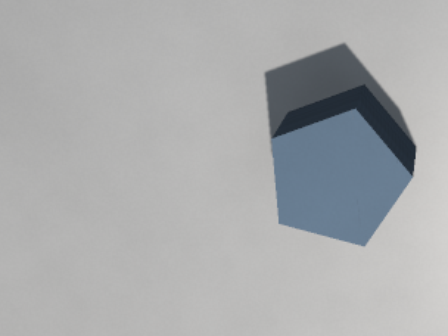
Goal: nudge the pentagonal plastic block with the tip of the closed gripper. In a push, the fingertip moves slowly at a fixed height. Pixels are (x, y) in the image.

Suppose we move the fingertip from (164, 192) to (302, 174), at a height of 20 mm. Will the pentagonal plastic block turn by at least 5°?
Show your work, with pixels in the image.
In the image, it goes mostly right.
The center of mass is at (342, 163). Projected to the push's height, it's at (340, 169).
The push's line passes through the center of mass.
Pushing right, through the center of mass, slides it with almost no turn.
Answer: No
